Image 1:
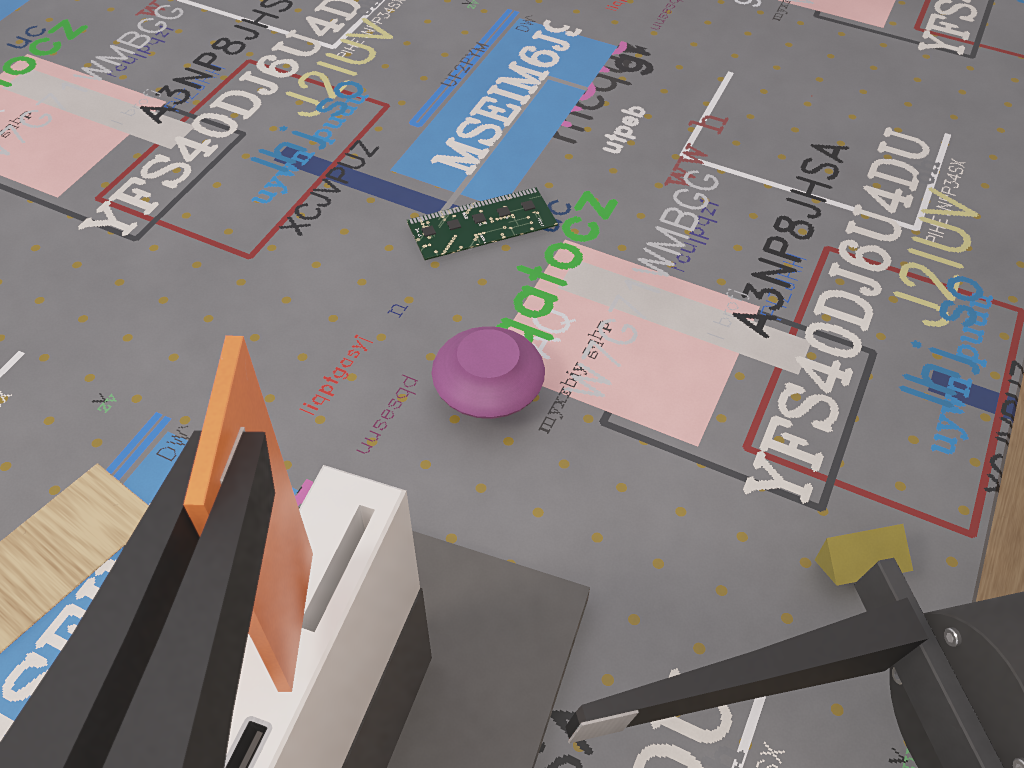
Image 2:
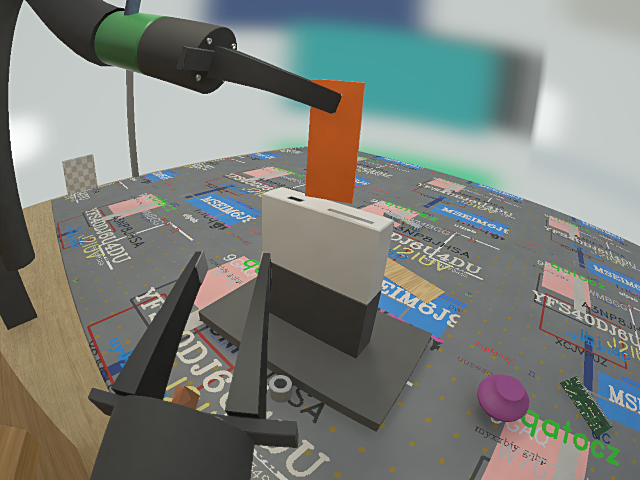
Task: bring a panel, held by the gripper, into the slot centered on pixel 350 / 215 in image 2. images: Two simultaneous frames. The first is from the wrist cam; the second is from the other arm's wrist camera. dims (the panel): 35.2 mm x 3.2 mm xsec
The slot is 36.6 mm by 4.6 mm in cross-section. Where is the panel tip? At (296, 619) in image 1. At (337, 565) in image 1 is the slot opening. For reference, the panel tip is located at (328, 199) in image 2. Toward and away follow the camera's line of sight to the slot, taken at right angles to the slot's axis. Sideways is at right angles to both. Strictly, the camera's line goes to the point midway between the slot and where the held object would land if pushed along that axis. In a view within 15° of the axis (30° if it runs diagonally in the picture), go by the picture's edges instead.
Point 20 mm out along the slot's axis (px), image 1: (327, 527)
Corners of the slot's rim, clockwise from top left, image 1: (359, 504), (375, 509), (314, 632), (297, 626)
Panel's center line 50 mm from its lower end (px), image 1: (255, 515)
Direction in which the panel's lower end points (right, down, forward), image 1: [-0.01, 0.60, 0.80]
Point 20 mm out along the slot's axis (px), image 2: (353, 188)
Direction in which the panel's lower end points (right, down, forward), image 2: [-0.07, 0.89, 0.45]
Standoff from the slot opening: 7.2 mm
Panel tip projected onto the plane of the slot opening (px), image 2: (327, 208)
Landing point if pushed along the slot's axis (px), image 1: (301, 631)
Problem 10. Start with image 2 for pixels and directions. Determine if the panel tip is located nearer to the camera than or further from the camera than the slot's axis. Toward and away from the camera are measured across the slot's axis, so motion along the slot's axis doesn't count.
Further
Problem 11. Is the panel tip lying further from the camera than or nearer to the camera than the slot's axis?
Further
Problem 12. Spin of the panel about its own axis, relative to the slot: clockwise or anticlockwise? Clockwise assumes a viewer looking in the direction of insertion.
Anticlockwise
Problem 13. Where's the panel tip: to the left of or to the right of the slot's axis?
Left
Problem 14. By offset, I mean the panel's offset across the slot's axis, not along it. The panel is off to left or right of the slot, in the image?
Left
